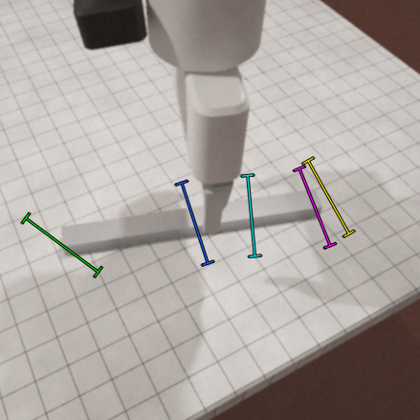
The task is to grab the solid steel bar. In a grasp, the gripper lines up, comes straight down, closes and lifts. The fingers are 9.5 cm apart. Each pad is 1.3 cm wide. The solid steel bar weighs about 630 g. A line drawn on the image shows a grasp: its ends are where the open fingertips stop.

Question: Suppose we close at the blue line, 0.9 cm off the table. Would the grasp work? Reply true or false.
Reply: true
